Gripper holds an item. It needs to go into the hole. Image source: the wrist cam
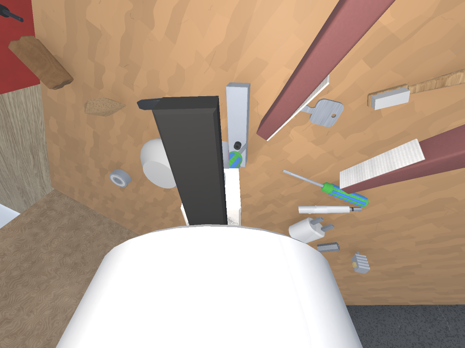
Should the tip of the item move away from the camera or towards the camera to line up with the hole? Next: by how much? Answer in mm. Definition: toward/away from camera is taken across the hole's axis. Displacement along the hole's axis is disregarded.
Away, 7.9 mm

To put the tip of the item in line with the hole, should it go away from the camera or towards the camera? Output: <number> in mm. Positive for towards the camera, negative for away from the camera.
-7.9

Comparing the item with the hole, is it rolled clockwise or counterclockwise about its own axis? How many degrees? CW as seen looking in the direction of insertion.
Unclear from this view: probably between 25 degrees clockwise and 62 degrees counterclockwise. A closer look or another angle would help.
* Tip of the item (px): (246, 144)
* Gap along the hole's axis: 0.7 mm
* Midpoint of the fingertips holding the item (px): (223, 164)
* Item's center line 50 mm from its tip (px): (236, 156)

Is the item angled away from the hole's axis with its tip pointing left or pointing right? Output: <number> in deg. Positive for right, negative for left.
+7

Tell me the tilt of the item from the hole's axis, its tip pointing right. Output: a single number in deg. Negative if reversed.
+7

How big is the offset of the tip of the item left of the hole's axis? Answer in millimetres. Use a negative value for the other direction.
-9.2

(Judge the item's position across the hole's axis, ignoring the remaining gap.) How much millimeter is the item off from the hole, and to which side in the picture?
9.2 mm to the right
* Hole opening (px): (237, 146)

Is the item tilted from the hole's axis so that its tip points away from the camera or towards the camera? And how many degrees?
Away, 19 degrees

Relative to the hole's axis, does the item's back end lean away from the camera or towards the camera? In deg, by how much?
Towards, 19 degrees
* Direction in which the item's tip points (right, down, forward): [0.25, -0.34, 0.91]
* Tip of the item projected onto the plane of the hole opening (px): (246, 144)
